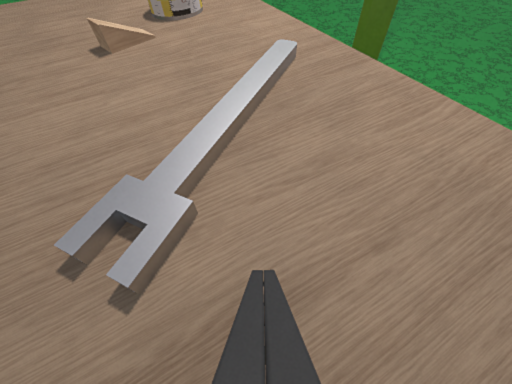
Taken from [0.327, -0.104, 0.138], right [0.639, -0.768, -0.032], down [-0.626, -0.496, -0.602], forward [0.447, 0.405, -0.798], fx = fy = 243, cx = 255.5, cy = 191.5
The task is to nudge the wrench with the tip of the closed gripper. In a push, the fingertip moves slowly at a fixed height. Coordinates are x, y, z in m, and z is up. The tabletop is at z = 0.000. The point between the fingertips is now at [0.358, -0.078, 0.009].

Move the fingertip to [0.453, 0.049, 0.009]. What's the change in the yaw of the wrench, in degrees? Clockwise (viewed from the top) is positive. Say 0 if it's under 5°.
0

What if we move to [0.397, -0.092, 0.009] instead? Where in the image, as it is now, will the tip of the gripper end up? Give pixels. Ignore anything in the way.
[325, 240]

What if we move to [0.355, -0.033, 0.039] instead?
[188, 206]

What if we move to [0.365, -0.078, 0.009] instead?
[271, 269]

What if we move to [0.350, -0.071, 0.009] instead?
[243, 282]
